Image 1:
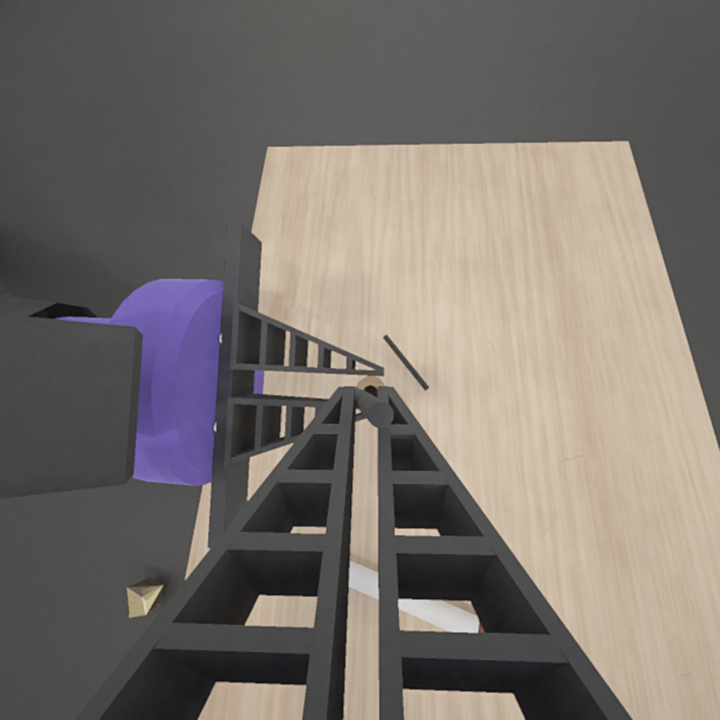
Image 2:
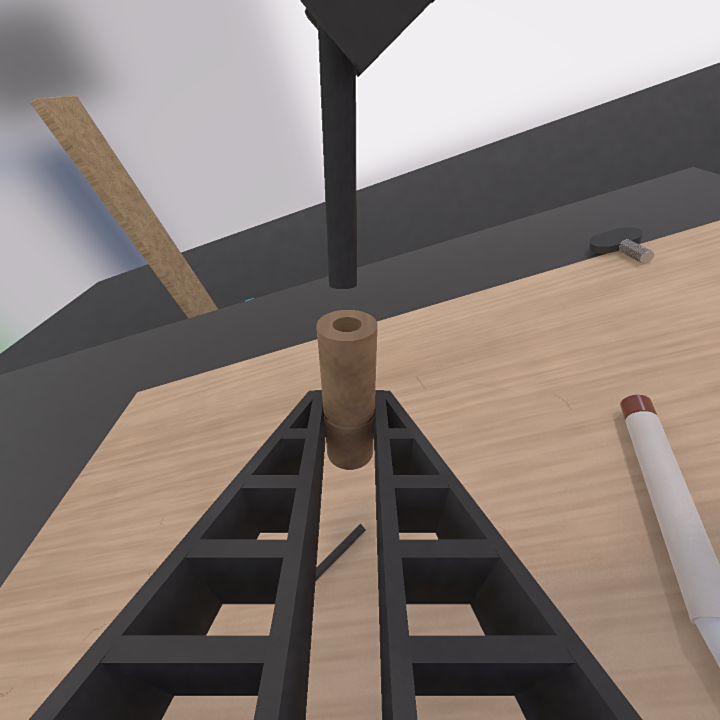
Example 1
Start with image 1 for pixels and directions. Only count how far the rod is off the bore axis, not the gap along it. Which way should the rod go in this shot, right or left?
It should go right.
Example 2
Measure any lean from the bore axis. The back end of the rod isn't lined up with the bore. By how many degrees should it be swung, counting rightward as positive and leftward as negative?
-8°
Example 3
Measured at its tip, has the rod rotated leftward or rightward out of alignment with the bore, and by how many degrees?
Leftward, 8°
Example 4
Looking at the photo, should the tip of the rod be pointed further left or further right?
It should be pointed further right.
